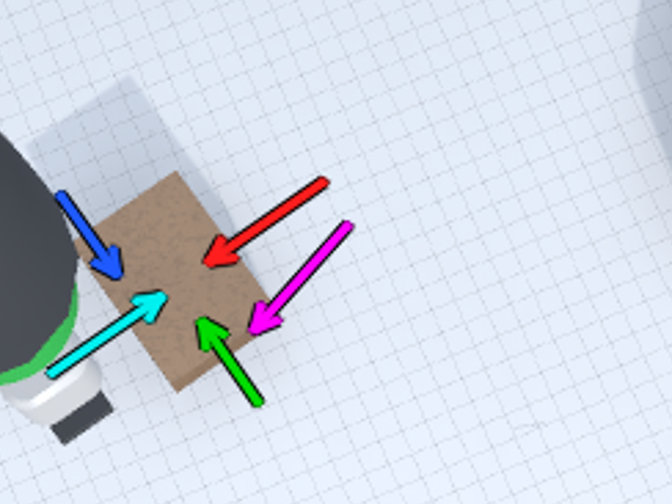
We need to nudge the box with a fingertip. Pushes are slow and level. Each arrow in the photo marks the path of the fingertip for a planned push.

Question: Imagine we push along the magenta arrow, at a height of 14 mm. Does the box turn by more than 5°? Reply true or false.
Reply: true
